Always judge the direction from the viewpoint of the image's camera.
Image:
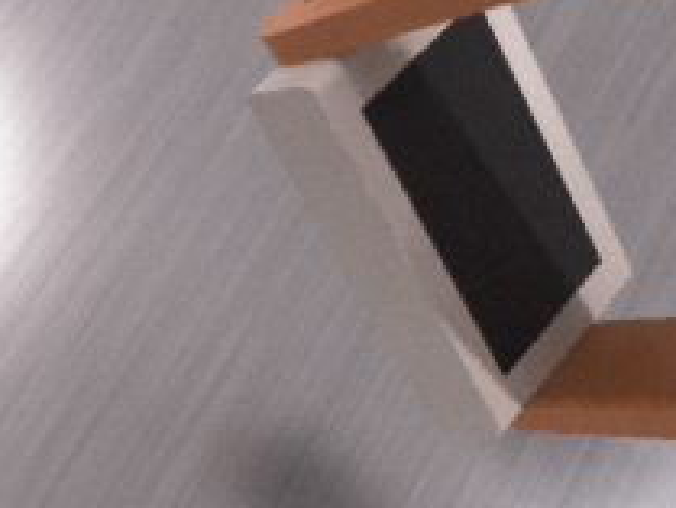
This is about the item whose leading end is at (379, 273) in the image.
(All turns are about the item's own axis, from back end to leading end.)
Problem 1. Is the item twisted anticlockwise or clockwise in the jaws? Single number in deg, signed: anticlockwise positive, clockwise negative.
-5
